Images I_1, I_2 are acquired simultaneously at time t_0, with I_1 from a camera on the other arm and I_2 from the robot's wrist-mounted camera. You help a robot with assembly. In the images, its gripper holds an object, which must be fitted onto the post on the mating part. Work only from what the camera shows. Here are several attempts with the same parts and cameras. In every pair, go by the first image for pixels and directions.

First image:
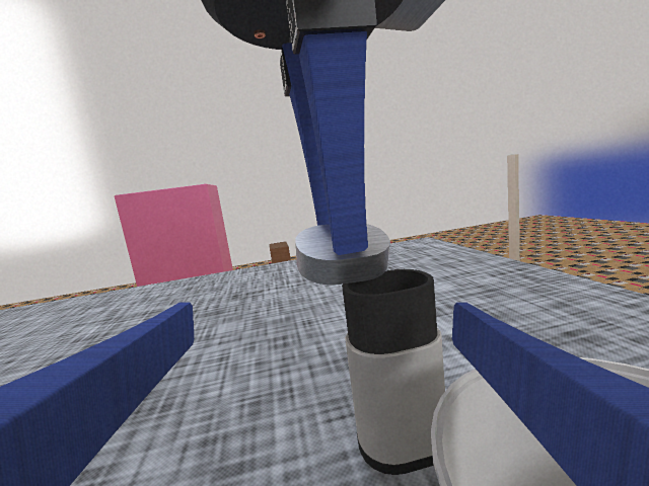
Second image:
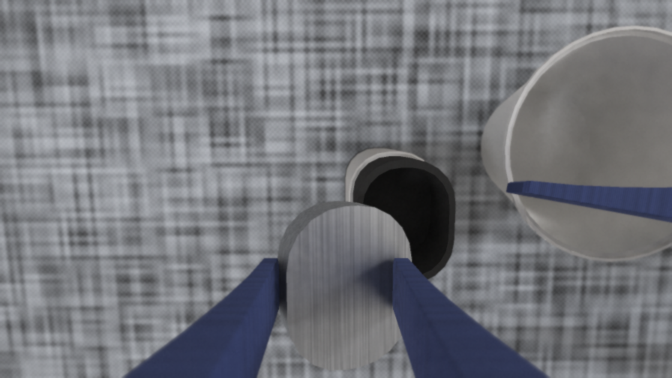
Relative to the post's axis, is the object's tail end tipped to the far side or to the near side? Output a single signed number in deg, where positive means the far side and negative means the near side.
-18

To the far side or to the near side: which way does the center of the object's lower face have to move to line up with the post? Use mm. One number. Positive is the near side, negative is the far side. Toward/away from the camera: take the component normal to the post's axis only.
15.6
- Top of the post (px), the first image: [386, 281]

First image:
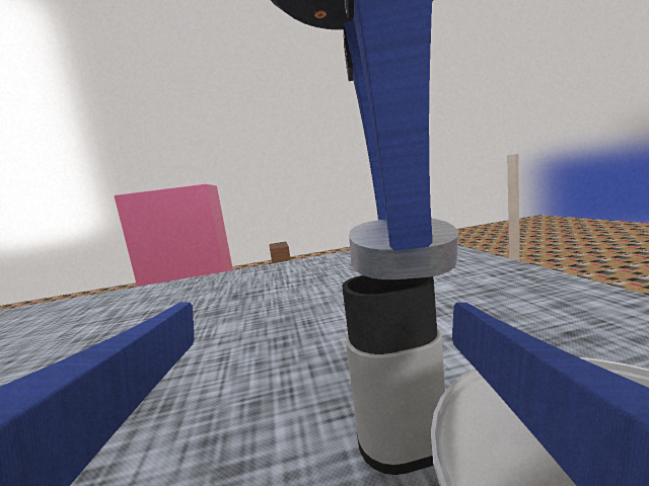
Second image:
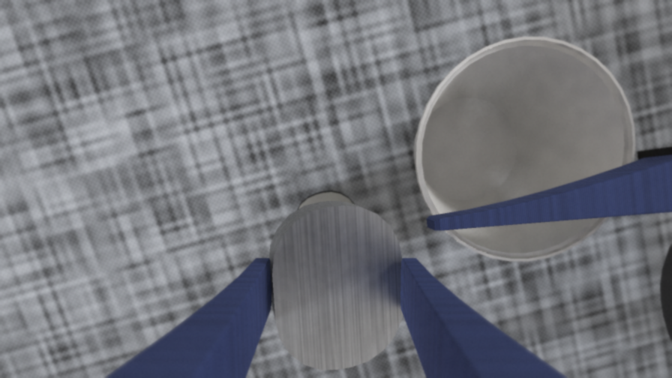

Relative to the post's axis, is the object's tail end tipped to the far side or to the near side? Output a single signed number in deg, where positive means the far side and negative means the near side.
-11

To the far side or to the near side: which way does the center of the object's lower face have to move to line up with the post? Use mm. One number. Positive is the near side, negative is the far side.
3.0
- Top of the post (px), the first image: [386, 281]

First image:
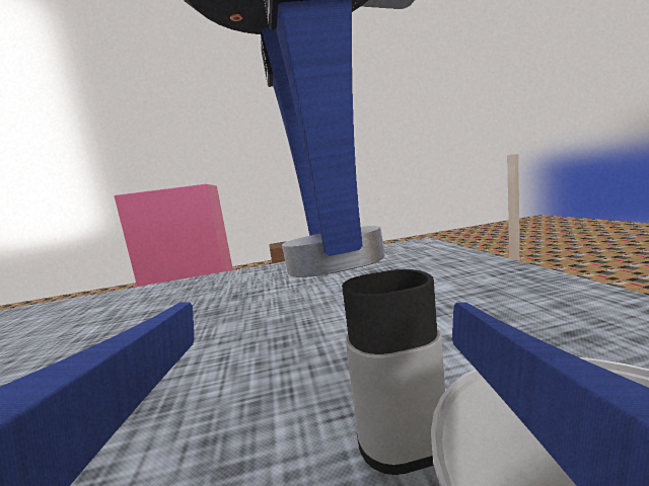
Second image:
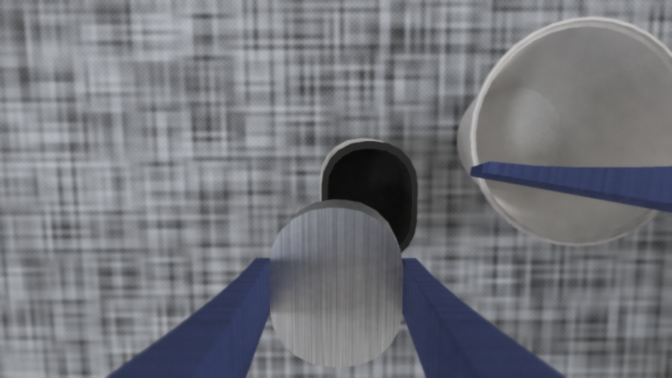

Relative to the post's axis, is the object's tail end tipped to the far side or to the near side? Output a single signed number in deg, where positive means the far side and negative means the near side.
3

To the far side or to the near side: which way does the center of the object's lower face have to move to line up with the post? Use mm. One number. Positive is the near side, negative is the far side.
4.2
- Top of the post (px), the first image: [386, 281]

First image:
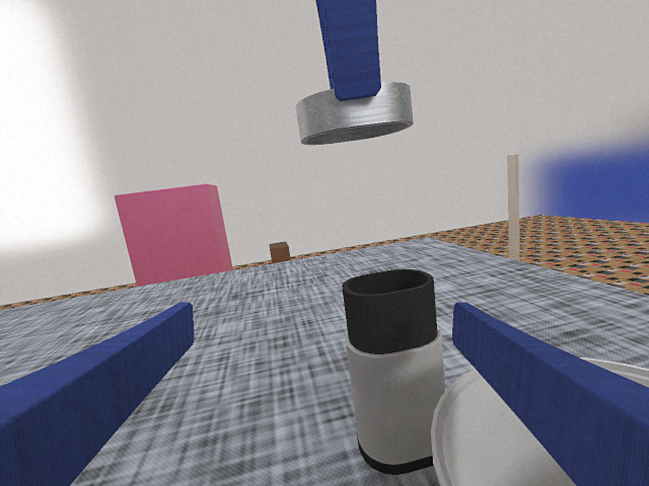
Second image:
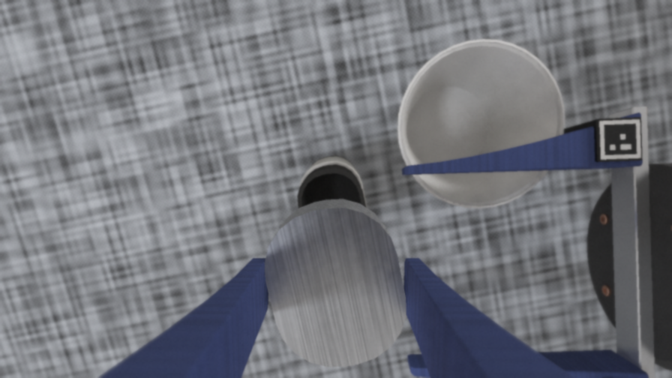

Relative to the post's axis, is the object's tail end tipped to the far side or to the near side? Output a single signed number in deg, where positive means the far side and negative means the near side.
0

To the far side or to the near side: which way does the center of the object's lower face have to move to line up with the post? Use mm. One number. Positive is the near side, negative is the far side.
-2.0
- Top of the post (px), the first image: [386, 281]
